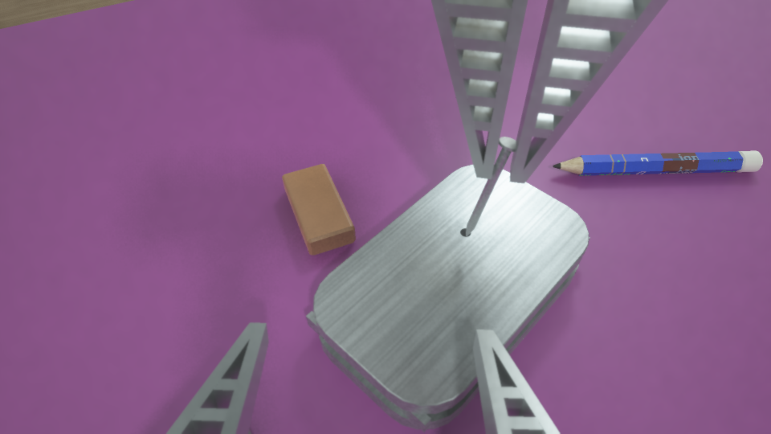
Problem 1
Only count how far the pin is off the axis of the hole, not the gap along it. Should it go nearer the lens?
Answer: No

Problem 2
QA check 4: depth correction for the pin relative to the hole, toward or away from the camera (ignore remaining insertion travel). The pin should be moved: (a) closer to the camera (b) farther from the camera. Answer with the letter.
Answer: b

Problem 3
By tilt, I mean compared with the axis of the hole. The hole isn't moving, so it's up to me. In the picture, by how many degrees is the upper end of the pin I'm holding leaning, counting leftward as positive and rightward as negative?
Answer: -12°

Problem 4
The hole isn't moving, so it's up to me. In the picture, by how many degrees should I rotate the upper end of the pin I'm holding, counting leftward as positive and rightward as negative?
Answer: 12°

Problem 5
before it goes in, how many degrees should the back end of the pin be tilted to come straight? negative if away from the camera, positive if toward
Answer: +12°

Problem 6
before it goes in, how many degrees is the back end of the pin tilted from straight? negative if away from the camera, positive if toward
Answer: -12°
